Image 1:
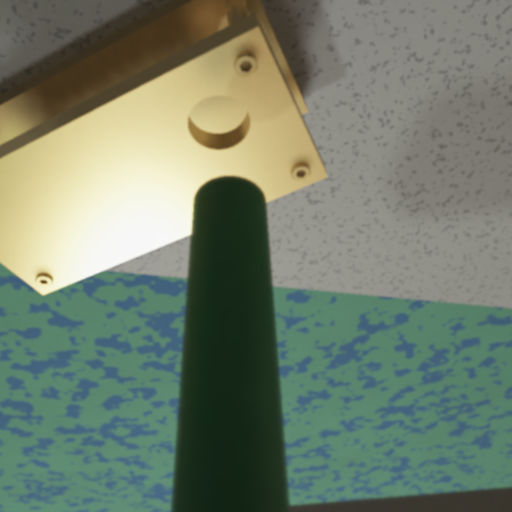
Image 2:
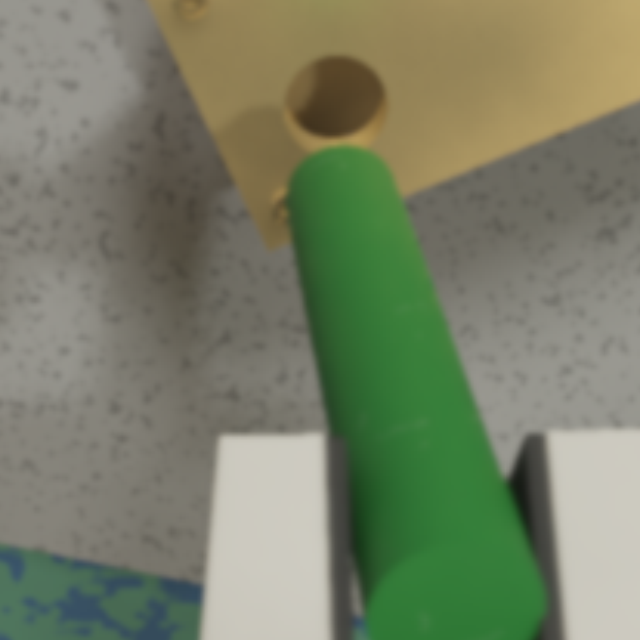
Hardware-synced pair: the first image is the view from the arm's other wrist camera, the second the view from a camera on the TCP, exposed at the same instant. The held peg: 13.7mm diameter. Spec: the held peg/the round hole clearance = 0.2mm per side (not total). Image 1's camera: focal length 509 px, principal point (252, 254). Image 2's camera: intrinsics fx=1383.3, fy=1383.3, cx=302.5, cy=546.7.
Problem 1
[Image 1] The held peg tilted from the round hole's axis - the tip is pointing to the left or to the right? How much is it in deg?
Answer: 3° right
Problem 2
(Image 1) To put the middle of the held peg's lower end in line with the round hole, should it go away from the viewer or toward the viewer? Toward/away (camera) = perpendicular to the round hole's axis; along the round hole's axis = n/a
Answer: away
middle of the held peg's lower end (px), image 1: (229, 204)
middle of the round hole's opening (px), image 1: (219, 123)
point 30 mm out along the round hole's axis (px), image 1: (226, 214)
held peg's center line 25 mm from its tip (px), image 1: (230, 314)
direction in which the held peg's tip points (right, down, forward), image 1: [-0.03, -0.74, 0.67]
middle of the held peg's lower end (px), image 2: (341, 199)
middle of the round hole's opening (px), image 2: (335, 107)
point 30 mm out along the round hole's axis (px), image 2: (348, 197)
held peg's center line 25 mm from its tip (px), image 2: (367, 294)
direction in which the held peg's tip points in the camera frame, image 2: [-0.09, -0.60, 0.80]
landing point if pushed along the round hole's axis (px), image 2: (330, 114)
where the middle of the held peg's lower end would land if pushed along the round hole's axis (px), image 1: (222, 120)
